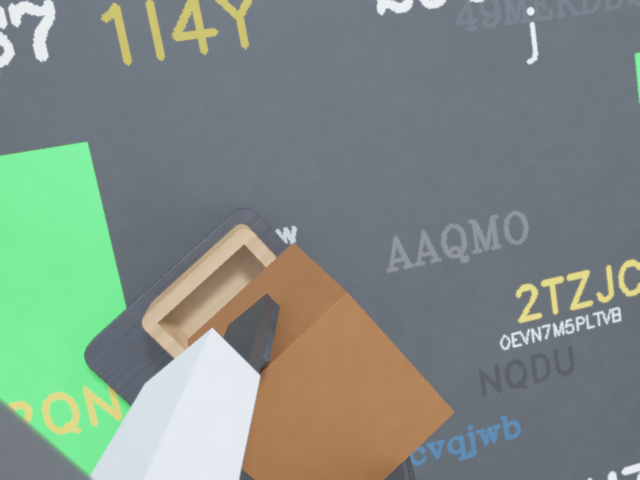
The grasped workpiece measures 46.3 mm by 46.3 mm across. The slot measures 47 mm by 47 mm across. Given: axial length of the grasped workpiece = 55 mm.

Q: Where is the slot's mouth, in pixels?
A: [240, 323]

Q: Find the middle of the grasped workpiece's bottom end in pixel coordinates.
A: [286, 336]

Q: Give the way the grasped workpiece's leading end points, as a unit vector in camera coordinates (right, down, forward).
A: [-0.27, -0.21, 0.94]

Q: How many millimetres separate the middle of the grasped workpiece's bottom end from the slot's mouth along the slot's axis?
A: 42 mm

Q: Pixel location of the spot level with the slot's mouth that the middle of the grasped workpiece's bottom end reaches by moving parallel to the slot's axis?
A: [274, 307]

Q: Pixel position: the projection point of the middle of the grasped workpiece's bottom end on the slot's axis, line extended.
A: [245, 356]

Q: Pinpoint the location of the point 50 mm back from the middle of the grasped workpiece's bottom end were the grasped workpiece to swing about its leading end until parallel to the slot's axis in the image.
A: [311, 393]

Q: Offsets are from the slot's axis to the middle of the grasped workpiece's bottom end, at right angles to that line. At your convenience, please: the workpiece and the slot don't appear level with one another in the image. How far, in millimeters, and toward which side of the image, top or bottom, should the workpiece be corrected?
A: Toward the bottom, 6 mm

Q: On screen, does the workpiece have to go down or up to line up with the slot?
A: Down

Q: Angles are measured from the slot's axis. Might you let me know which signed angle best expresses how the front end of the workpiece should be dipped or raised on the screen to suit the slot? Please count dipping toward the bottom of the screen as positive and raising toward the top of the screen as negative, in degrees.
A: +6°

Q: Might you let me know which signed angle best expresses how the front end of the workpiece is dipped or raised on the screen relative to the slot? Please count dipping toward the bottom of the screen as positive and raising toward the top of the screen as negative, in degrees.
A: -6°
